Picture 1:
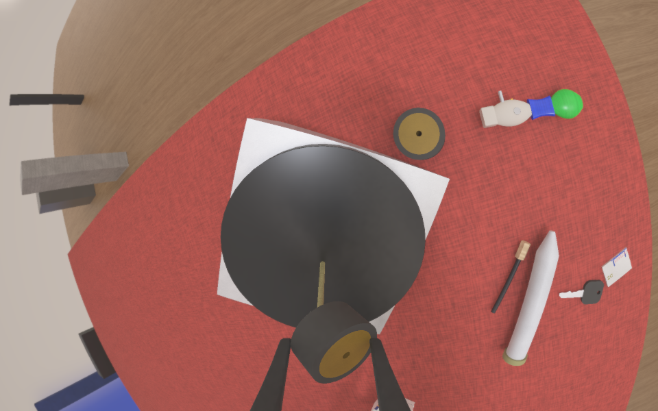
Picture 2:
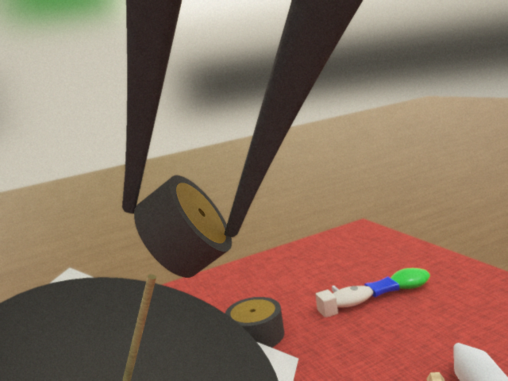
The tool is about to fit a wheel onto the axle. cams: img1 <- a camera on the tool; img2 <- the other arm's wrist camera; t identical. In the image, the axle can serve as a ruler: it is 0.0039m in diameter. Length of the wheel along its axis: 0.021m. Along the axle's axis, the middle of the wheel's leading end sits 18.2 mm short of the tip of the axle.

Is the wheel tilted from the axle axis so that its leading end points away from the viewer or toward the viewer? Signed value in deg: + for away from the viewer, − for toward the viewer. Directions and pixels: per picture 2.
3
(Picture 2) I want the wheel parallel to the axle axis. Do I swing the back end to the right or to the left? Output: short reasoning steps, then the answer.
Leading end at [166, 239]
20 mm back along its center line: [200, 213]
If it were straight, that would be at [176, 199]
The difference has a component of 26.7 px to the right
At about 2.35 px/mm, that's 26.7 / 2.35 = 11.4 mm
Its back end leans asin(11.4 / 20) = 35° that way, so its leading end points to the left
So: Left
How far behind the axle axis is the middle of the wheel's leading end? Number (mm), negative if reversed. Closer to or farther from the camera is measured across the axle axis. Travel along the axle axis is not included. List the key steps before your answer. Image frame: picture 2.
Picture 2: leading end at [166, 239], axle at [152, 276]
Picture 1: leading end at [322, 331], axle at [320, 313]
Let g be the gap along the axis, d the offset away from picture 2's camera, and s the offset to the right in picture 2
s ≈ 2.2 mm
In picture 2 it looks 16.8 mm out along the axis: 0.84 g + 0.54 d = 16.8
In picture 1 it looks 9.4 mm out along the axis: 0.64 g - 0.77 d - 0.05 s = 9.4
Solving: g = 18.2 mm, d = 2.8 mm
So: 2.8
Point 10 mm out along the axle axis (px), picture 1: [319, 324]
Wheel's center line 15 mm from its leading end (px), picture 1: [339, 348]
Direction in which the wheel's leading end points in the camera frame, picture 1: [-0.56, -0.29, 0.77]
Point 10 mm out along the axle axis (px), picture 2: [156, 257]
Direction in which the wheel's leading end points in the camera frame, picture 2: [-0.77, 0.58, 0.25]
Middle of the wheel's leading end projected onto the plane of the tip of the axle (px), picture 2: [157, 274]
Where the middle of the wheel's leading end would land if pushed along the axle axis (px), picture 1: [323, 310]
